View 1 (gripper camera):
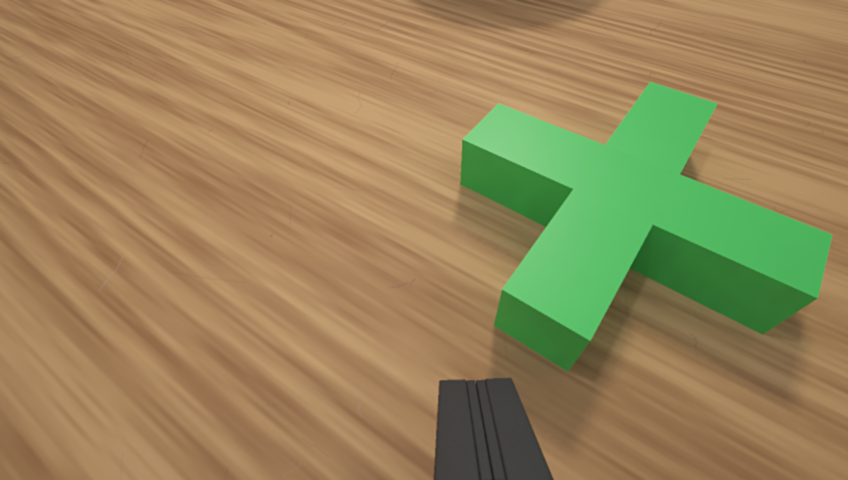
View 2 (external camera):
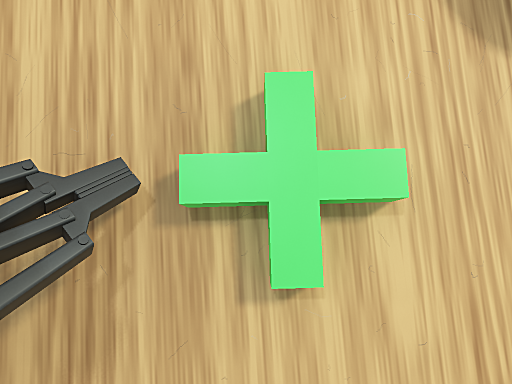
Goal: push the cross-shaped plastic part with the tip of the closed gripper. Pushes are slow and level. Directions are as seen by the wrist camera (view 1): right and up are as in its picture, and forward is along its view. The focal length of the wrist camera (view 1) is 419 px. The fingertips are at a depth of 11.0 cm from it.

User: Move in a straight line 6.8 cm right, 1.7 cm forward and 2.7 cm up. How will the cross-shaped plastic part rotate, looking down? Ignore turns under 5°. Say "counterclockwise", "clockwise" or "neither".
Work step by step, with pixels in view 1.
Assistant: The push goes from (475, 398) to (694, 286).
In view 1, it goes mostly right.
The center of mass is at (615, 205). Projected to the push's height, it's at (621, 192).
The push's line passes below the center of mass.
Pushing right, below the center of mass, turns it counterclockwise.
Answer: counterclockwise

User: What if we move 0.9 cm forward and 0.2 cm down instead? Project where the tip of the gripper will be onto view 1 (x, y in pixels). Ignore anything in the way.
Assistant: (471, 395)

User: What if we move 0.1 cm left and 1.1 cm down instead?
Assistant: (469, 441)

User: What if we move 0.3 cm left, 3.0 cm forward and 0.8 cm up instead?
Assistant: (455, 341)

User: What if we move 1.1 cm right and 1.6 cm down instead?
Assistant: (518, 460)
